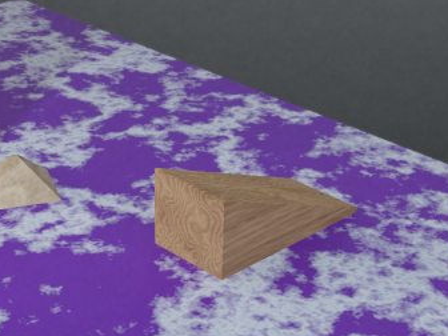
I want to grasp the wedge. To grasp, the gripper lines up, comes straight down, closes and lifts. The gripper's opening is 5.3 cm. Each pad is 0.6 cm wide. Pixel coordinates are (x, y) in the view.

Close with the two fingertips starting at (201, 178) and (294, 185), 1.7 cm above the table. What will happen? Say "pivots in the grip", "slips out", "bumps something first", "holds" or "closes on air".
slips out
